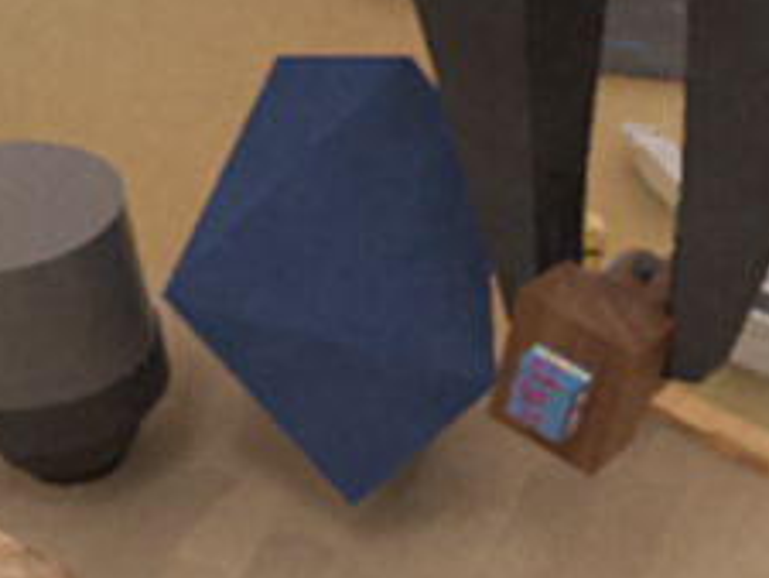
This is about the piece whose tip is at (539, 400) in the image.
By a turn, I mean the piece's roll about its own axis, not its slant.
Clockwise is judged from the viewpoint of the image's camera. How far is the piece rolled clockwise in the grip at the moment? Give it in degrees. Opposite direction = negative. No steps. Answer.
+16

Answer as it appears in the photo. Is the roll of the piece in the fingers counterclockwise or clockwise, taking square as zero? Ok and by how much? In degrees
16 degrees clockwise

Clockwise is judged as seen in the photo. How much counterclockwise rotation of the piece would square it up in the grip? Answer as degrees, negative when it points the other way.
+16
